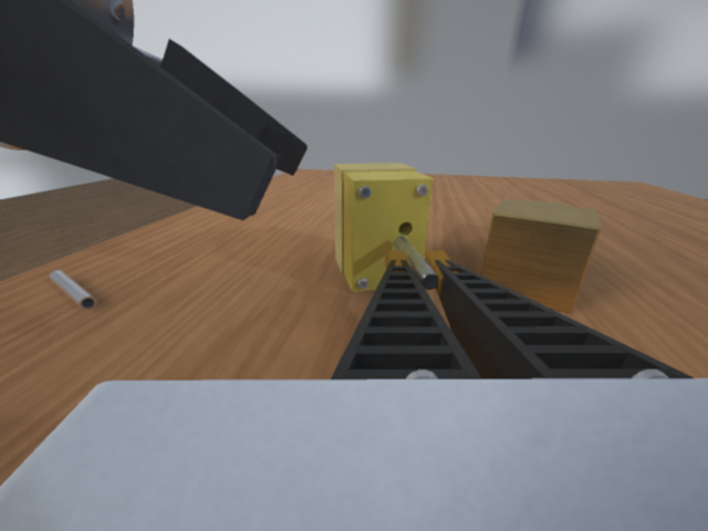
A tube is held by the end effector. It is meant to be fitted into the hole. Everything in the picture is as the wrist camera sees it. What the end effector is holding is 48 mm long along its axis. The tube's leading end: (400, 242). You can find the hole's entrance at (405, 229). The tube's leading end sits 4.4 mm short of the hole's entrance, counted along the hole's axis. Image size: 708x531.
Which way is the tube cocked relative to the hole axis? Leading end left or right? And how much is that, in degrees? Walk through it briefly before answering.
Leading end at (400, 242)
30 mm back along its center line: (416, 264)
If it were straight, that would be at (424, 267)
The difference has a component of 7.9 px left
At about 2.29 px/mm, that's 7.9 / 2.29 = 3.4 mm
Its back end leans asin(3.4 / 30) = 7° that way, so its leading end points right
=> right, 7°
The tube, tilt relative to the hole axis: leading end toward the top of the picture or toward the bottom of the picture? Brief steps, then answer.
Leading end at (400, 242)
30 mm back along its center line: (416, 264)
If it were straight, that would be at (424, 267)
The difference has a component of 4.1 px toward the top of the picture
At about 2.22 px/mm, that's 4.1 / 2.22 = 1.8 mm
Its back end leans asin(1.8 / 30) = 3° that way, so its leading end points toward the bottom of the picture
=> down
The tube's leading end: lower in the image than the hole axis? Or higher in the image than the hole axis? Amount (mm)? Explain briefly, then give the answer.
Leading end at (400, 242), hole at (405, 229)
Gap along the axis ≈ 4.4 mm
Pushed straight in, it lands at (397, 239)
Its miss has a component of 9.6 px toward the bottom of the picture
Scale that way ≈ 1.87 px/mm
Offset = 9.6 / 1.87 = 5.1 mm
=> lower, 5.1 mm
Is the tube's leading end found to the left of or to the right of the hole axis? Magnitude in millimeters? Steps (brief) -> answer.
Leading end at (400, 242), hole at (405, 229)
Gap along the axis ≈ 4.4 mm
Pushed straight in, it lands at (397, 239)
Its miss has a component of 7.9 px left
Scale that way ≈ 1.88 px/mm
Offset = 7.9 / 1.88 = 4.2 mm
=> left, 4.2 mm
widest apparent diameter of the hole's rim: 15 px
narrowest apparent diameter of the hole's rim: 13 px
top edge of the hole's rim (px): (406, 222)
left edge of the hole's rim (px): (399, 229)
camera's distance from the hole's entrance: 16.3 cm
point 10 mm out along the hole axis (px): (413, 235)
